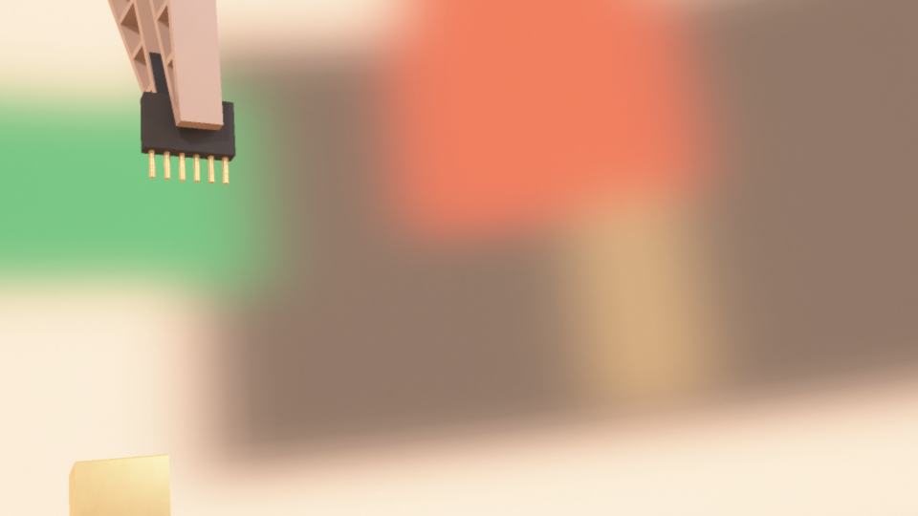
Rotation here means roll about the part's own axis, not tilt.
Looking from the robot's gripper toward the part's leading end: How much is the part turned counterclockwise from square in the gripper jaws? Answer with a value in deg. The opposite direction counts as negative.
-9

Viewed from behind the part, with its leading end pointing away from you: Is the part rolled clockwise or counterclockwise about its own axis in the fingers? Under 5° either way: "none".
Clockwise
